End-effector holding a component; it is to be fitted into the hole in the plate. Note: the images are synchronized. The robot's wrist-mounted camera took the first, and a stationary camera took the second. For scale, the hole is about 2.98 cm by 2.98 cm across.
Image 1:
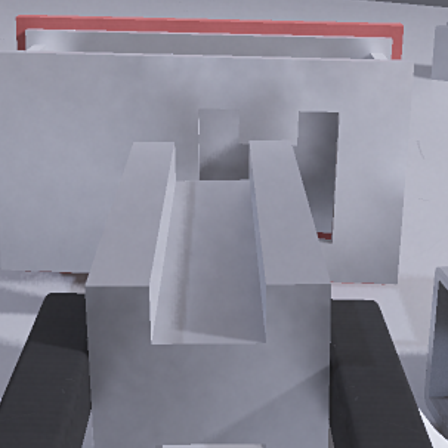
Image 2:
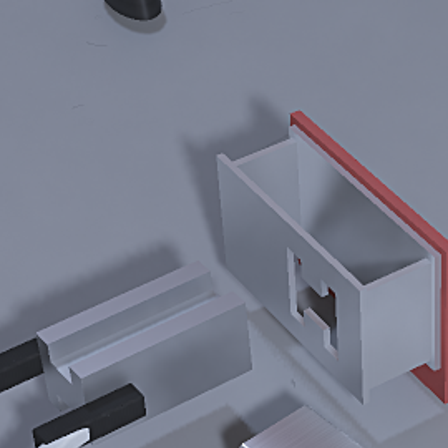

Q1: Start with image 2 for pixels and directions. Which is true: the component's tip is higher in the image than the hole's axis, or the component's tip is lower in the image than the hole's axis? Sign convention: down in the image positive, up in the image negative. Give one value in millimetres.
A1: -8.3

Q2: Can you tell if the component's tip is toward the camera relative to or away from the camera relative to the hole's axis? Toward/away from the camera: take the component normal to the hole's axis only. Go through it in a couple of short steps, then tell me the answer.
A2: Image 2: tip at (225, 315), hole at (312, 303)
Image 1: tip at (213, 215), hole at (266, 177)
Let g be the gap along the axis, d the offset away from image 2's camera, and s the offset downward in image 2
s ≈ -8.3 mm
In image 2 it looks 28.1 mm out along the axis: 0.92 g + 0.39 d = 28.1
In image 1 it looks -10.3 mm across the axis (right is positive): -0.78 d + 0.63 s = -10.3
Solving: g = 27.8 mm, d = 6.5 mm
=> Away

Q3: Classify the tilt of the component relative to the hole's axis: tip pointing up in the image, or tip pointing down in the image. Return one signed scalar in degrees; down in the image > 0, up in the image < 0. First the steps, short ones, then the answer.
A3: Tip at (225, 315)
50 mm back along its center line: (95, 375)
If it were straight, that would be at (92, 372)
The difference has a component of 3.4 px down in the image
At about 3.11 px/mm, that's 3.4 / 3.11 = 1.1 mm
Its rear end leans asin(1.1 / 50) = 1° that way, so its tip points up in the image
=> -1

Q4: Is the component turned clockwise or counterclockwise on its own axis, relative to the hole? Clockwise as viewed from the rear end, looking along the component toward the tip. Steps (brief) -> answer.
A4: Across its tip, its midline runs from (221, 281) to (229, 348)
Matched to the hole, that would run from (222, 281) to (228, 347)
So it's rolled about 2° counterclockwise
=> Counterclockwise

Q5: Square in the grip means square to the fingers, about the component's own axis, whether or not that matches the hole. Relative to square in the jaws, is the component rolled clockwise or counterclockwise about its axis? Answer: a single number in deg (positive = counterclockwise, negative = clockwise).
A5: 2

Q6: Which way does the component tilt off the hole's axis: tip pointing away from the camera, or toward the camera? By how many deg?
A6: 1 degree away

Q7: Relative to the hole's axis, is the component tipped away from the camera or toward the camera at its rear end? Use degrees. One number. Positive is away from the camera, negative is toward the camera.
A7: -1
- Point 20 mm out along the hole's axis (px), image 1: (268, 209)
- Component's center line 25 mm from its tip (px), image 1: (212, 270)
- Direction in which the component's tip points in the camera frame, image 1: [0.02, -0.25, 0.97]
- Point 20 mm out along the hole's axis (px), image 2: (262, 326)
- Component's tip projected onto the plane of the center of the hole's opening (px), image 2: (295, 284)
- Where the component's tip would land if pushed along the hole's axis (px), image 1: (218, 169)
